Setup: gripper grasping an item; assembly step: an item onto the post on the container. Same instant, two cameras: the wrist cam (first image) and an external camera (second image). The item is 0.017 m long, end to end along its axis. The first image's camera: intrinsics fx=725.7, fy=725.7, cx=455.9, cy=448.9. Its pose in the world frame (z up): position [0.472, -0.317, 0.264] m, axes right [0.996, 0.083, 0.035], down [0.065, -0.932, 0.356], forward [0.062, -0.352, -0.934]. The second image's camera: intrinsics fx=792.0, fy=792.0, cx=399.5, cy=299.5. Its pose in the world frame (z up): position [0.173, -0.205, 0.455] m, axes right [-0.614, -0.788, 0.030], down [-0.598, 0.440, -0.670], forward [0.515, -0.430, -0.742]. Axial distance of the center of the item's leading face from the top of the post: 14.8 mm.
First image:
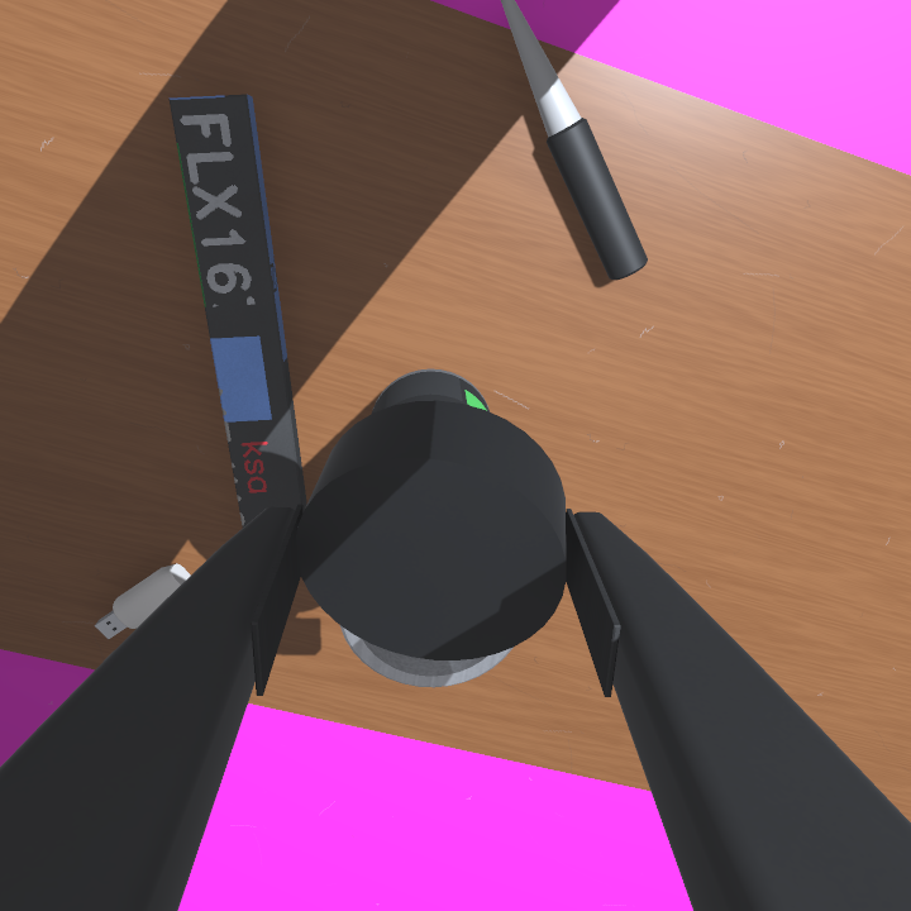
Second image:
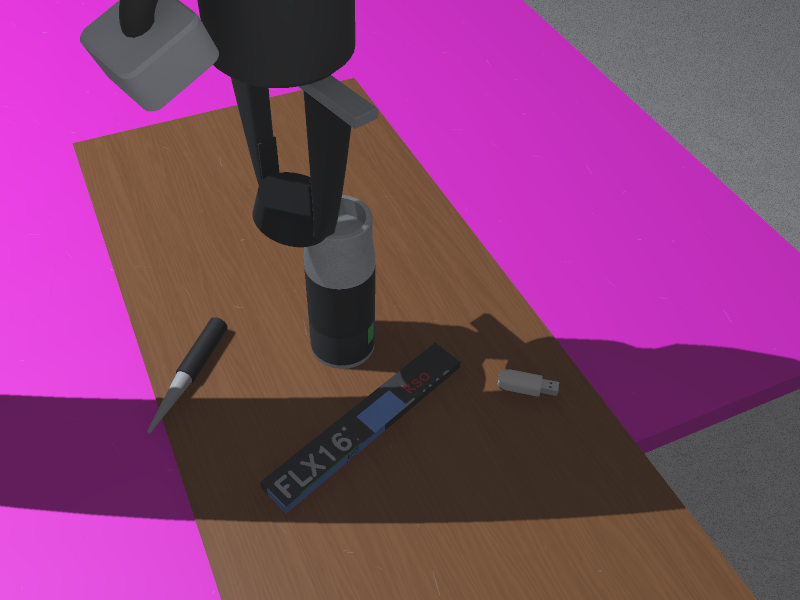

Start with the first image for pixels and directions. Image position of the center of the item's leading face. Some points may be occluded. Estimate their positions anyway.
(442, 505)
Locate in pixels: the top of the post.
(432, 612)
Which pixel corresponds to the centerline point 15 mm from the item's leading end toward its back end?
(430, 560)
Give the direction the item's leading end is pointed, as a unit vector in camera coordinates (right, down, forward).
[0.12, -0.56, 0.82]
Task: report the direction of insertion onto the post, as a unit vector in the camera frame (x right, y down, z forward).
[-0.04, -0.36, 0.93]
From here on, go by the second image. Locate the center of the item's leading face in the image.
(291, 220)
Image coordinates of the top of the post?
(338, 216)
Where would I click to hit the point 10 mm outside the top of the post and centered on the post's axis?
(337, 204)
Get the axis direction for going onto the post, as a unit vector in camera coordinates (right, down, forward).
[-0.03, 0.67, 0.74]
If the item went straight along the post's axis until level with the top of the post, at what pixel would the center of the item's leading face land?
(293, 238)
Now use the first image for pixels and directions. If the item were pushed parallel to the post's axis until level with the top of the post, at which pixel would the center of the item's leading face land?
(441, 474)
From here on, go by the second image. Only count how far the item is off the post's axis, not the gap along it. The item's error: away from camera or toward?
Toward the camera.
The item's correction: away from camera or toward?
Away from the camera.
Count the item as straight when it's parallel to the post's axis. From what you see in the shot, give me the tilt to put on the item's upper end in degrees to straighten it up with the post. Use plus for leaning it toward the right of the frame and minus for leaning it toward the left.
-16°
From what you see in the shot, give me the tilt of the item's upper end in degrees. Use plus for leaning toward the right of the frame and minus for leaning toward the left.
16°
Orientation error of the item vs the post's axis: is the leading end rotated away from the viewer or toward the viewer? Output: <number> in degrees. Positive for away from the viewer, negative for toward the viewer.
-1
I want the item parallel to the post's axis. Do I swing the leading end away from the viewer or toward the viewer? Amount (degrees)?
Away, 1°
